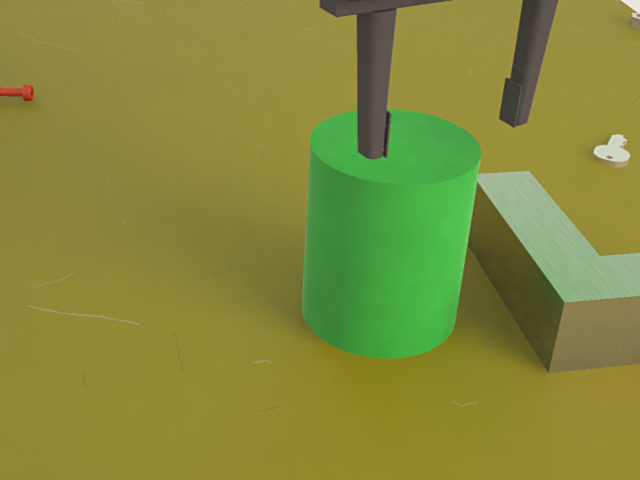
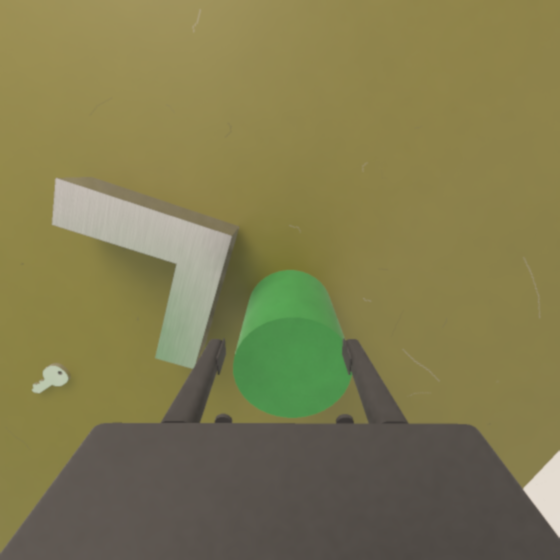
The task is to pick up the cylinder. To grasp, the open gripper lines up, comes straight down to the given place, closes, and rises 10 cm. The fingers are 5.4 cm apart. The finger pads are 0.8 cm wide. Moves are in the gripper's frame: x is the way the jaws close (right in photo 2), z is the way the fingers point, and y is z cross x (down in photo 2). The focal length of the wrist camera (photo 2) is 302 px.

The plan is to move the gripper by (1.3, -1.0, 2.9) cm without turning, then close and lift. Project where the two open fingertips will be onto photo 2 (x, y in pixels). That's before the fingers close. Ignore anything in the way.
(258, 301) and (358, 301)

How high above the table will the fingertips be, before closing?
5.7 cm

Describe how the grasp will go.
A finger catches its edge, and pushes it aside.
